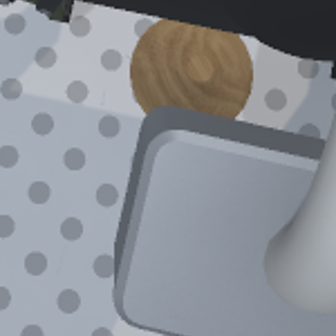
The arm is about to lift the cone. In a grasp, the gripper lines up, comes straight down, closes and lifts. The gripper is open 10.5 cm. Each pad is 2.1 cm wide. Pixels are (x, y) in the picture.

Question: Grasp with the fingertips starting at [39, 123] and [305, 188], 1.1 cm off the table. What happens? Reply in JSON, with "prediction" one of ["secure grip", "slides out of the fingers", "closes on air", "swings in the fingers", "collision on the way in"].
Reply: {"prediction": "closes on air"}
